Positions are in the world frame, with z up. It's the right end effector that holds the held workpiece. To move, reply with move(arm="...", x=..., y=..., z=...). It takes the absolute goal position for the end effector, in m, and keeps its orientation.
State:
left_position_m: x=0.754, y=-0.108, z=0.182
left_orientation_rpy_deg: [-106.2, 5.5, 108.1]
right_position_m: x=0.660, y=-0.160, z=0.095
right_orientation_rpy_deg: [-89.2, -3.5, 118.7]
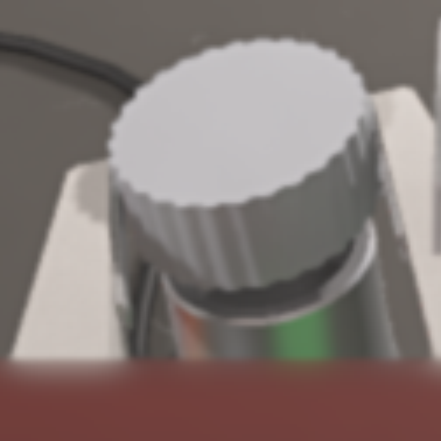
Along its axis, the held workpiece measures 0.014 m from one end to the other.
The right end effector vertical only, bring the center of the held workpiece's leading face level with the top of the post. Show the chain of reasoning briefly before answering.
Now at x=0.660, y=-0.160, z=0.095
Move by x=0.000, y=0.000, z=-0.007
x: 0.660 + 0.000 = 0.660
y: -0.160 + 0.000 = -0.160
z: 0.095 - 0.007 = 0.088
Answer: move(arm="right", x=0.660, y=-0.160, z=0.088)
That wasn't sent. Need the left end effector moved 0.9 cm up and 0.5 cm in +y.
move(arm="left", x=0.754, y=-0.103, z=0.191)
